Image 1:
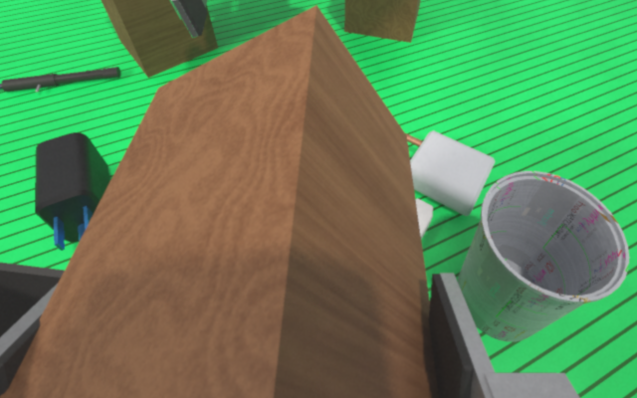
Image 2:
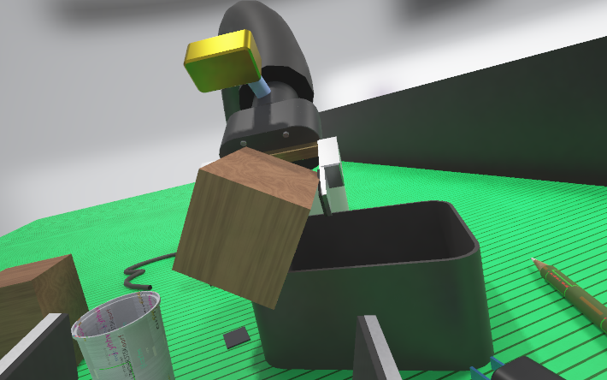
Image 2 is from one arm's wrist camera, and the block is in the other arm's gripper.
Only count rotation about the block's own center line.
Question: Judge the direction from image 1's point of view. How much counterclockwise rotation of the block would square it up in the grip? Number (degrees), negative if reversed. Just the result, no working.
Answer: -30

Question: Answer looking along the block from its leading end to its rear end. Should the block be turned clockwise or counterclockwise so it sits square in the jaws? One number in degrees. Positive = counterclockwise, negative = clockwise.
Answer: 30

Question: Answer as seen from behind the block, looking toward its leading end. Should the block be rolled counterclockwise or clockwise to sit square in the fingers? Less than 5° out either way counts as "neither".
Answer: clockwise
